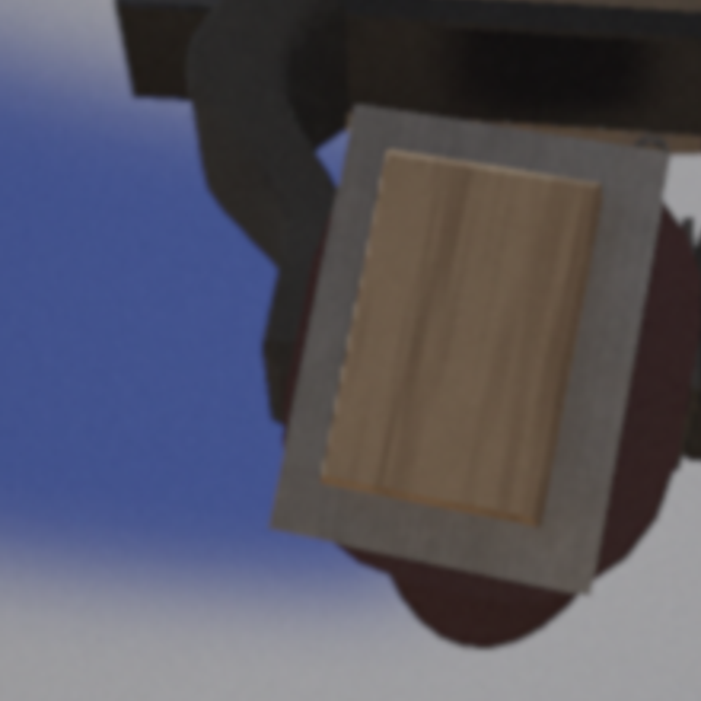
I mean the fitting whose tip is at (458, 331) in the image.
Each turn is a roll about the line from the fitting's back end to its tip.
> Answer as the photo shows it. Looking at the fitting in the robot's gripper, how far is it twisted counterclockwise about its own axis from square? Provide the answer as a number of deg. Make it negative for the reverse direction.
-7
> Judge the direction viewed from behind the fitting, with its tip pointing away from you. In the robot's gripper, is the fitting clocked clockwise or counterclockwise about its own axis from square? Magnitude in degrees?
7 degrees counterclockwise
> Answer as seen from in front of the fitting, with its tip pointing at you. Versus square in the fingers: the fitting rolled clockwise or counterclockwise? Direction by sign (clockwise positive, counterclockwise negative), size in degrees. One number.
7
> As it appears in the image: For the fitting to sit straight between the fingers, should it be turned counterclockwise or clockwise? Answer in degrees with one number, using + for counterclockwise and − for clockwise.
7
